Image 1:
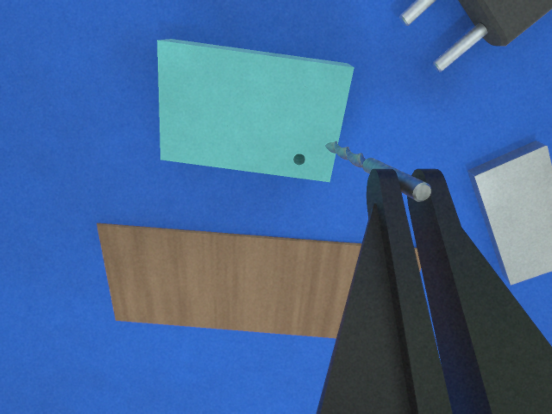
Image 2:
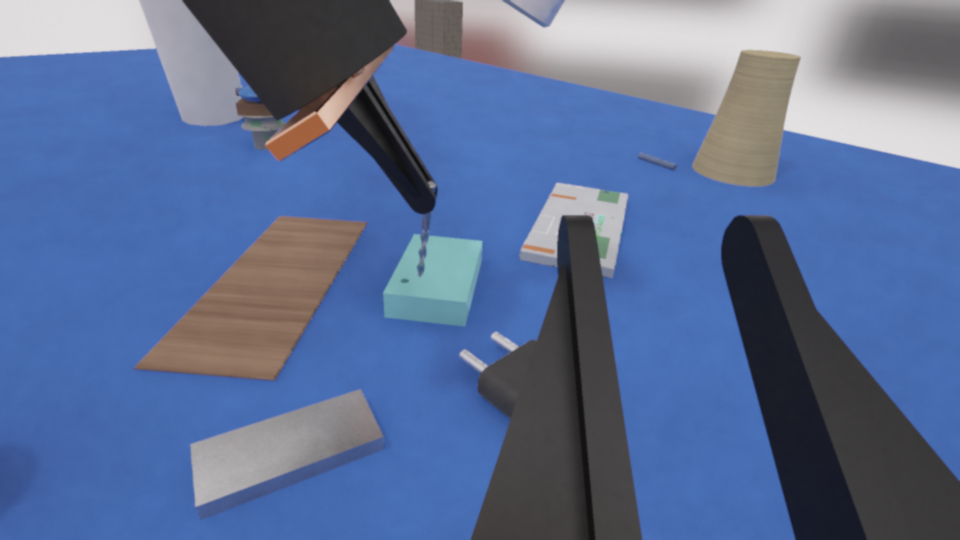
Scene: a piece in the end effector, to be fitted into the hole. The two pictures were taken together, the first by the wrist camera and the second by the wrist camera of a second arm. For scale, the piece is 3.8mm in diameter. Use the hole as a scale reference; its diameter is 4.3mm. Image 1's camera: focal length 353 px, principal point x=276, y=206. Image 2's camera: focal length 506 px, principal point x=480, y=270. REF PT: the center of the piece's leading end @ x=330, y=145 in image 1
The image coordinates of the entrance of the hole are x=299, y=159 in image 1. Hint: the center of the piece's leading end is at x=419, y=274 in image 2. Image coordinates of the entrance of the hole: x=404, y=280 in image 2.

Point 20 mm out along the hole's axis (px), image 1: x=300, y=181
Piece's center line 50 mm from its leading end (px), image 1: x=417, y=189
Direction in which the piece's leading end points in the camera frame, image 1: [-0.19, -0.33, 0.92]
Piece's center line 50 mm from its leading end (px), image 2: x=430, y=188
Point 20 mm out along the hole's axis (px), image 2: x=403, y=245
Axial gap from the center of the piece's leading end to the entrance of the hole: 10.2 mm
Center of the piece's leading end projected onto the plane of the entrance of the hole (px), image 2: x=420, y=292
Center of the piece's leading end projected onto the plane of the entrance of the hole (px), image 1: x=328, y=136
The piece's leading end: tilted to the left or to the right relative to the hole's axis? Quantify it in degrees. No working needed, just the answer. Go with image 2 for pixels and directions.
Left, 5 deg
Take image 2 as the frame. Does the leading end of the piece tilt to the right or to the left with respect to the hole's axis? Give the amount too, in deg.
Left, 5 deg
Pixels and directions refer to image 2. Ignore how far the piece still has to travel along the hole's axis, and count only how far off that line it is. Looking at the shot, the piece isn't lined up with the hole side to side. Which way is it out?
Right
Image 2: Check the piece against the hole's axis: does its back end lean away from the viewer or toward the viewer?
Toward
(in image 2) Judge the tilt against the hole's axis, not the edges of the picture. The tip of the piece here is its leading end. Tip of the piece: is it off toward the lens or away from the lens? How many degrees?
Away from the lens, 14°
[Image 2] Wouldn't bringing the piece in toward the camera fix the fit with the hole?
No
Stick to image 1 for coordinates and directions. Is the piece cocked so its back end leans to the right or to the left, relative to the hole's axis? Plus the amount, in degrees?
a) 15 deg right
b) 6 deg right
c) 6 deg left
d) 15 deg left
a
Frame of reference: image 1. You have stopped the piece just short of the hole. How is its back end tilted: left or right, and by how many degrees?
Right, 15°
